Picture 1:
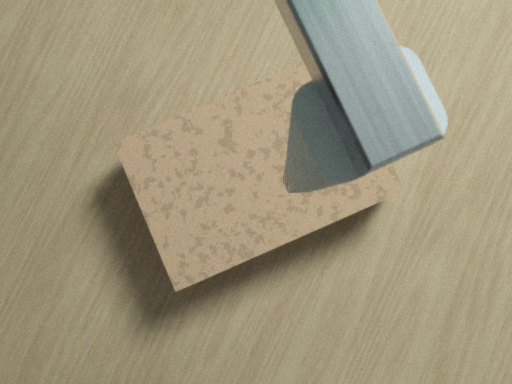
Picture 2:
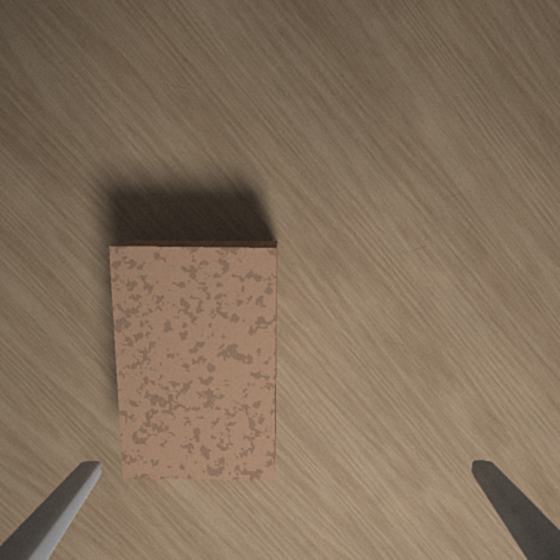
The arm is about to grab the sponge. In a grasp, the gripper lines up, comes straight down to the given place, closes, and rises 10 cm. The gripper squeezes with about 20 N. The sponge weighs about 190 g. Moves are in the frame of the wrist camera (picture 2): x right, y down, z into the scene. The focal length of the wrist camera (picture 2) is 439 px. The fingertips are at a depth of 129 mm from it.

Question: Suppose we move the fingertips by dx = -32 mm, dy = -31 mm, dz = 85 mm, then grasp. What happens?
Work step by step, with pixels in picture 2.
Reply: Open fingertips: (106, 330) and (329, 329)
Their height above the table: 10 mm
Way in: clear.
The fingers overlap it by 21 mm from their tips.
Width at the pads: 71 mm
Once gripped, the pads press on it head-on.
Weight: about 190 g
Center of mass: (202, 357), 12 mm horizontally from the middle of where it's gripped
The pads can hold that.
Answer: It's held firmly, and lifts cleanly.

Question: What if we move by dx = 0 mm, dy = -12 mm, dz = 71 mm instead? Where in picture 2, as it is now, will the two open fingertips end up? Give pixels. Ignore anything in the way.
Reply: (163, 374) and (402, 373)

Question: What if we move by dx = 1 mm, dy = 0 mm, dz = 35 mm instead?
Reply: (142, 427) and (433, 426)
